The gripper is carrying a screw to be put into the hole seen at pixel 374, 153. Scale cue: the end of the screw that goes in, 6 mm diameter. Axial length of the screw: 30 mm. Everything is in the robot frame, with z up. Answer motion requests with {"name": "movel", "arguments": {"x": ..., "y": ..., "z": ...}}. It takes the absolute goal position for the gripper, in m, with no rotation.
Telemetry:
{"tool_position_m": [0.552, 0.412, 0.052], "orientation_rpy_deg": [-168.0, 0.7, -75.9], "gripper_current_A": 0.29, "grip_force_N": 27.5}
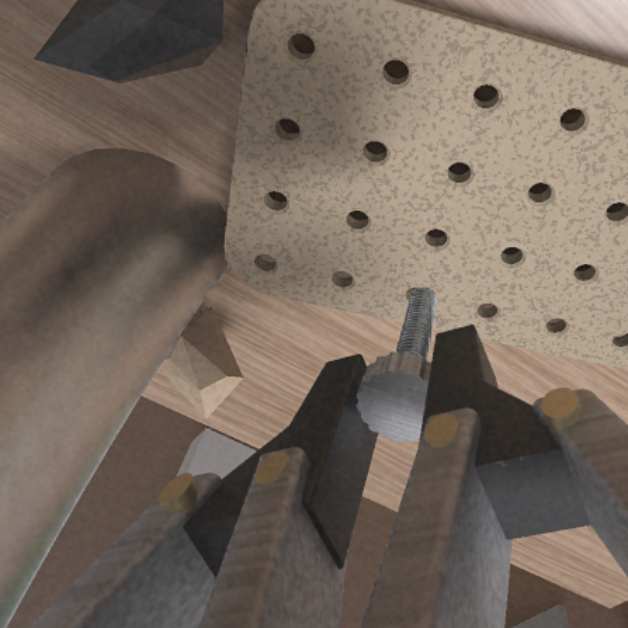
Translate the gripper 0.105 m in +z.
{"name": "movel", "arguments": {"x": 0.552, "y": 0.412, "z": 0.157}}

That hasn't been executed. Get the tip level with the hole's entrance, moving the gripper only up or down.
{"name": "movel", "arguments": {"x": 0.552, "y": 0.412, "z": 0.000}}
